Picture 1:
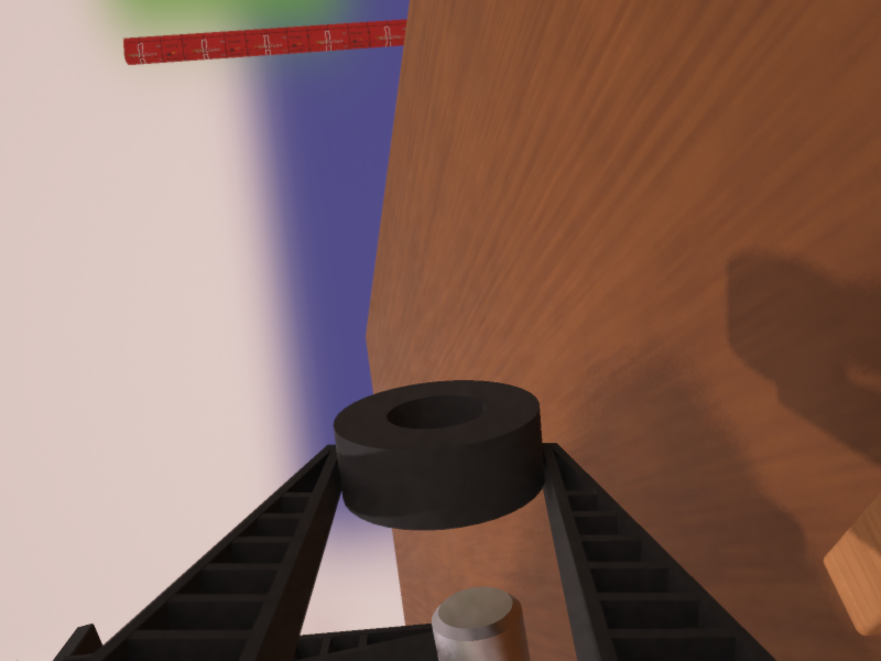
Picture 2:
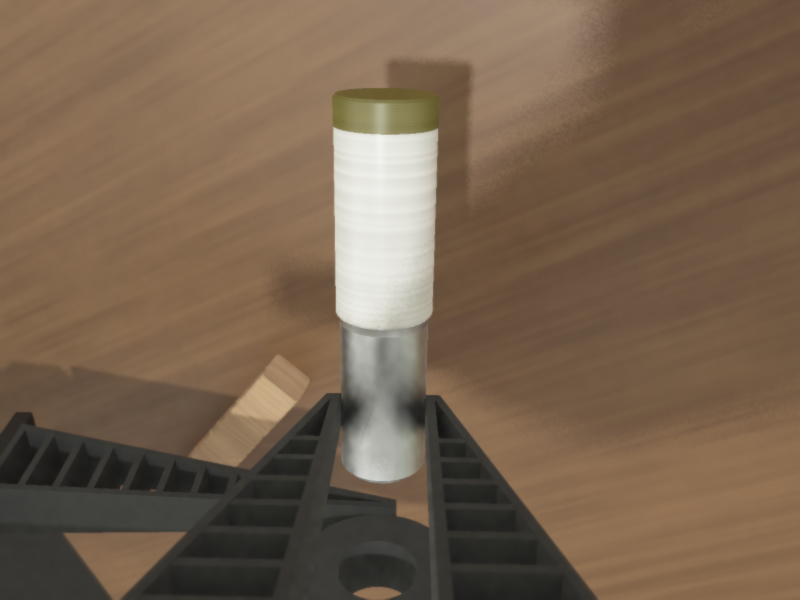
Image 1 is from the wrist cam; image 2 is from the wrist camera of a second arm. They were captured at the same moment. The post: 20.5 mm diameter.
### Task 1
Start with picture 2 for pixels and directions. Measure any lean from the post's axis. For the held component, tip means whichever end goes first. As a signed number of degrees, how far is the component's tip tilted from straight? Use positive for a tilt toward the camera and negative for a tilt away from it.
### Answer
+4.1°

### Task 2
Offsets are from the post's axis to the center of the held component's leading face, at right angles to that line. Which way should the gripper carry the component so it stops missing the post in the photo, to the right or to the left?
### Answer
It should carry it to the right.

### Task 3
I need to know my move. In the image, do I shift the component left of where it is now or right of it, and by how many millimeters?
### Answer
Right of it, 1.2 mm

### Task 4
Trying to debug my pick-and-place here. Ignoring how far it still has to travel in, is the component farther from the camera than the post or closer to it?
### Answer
Closer

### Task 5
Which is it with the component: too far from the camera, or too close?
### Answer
Too close to the camera, 2.0 mm.
